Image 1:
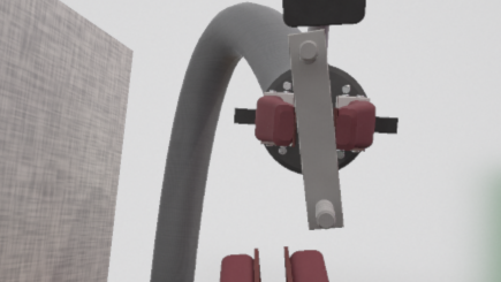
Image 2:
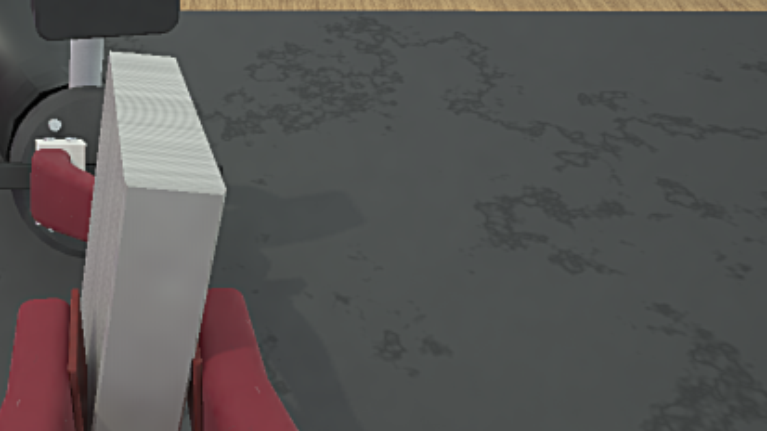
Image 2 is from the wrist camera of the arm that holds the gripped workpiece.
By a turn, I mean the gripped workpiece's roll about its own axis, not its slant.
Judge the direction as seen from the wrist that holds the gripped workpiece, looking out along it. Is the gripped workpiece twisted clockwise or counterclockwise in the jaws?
Clockwise
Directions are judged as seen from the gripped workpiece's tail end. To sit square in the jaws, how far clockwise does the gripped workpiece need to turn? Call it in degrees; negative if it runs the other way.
-10
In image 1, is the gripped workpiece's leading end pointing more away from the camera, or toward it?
Toward
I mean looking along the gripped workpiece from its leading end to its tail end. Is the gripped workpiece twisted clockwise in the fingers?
No
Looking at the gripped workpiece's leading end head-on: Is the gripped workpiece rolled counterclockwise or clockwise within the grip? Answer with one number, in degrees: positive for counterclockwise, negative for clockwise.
10
